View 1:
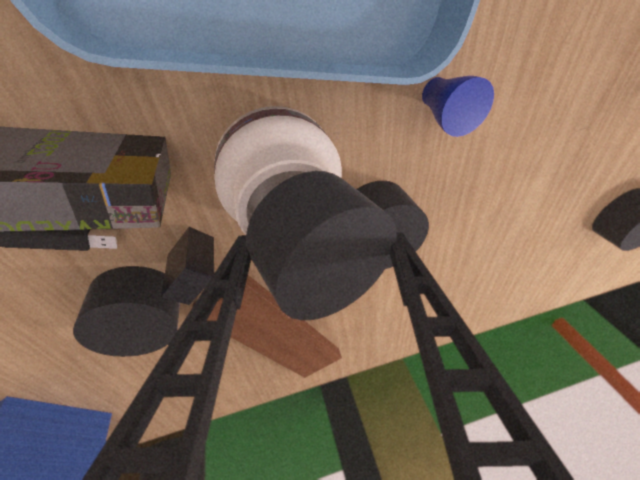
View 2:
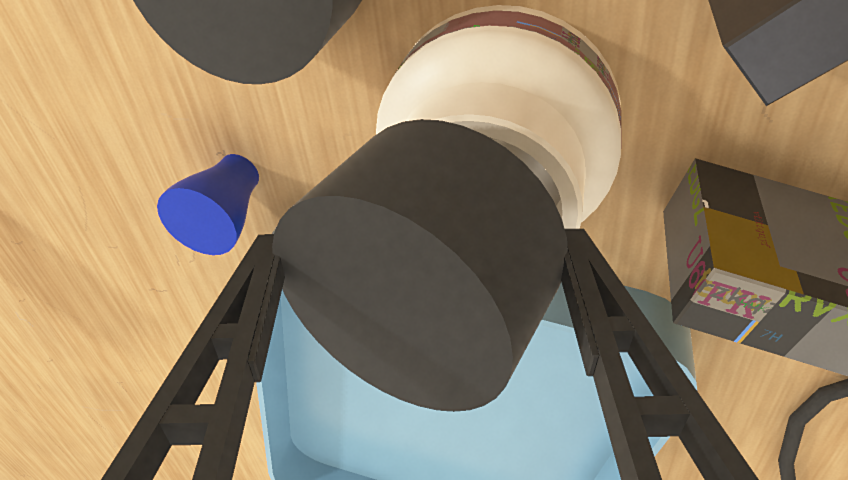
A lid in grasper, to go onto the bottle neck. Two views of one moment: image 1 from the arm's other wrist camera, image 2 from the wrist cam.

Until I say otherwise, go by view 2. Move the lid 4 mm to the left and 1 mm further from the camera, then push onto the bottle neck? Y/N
No. That move goes the wrong way. Tilt the lid's back end 15 degrees to the right and 3 degrees nearer to the camera, pivoting on its leading end. Move the lid 4 mm to the right and 1 mm further from the camera. Then slide it straight on.
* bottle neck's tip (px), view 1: [291, 210]
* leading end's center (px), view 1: [304, 227]
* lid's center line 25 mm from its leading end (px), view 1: [335, 263]
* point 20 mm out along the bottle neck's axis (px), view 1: [301, 239]
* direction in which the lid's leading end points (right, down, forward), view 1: [-0.51, -0.56, 0.65]
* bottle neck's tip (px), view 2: [475, 209]
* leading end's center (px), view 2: [452, 227]
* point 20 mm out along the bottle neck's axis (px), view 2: [458, 267]
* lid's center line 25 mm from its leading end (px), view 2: [393, 301]
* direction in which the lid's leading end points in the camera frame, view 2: [0.49, -0.58, 0.65]
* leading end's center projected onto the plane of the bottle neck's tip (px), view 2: [461, 200]
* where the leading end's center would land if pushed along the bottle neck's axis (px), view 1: [299, 213]
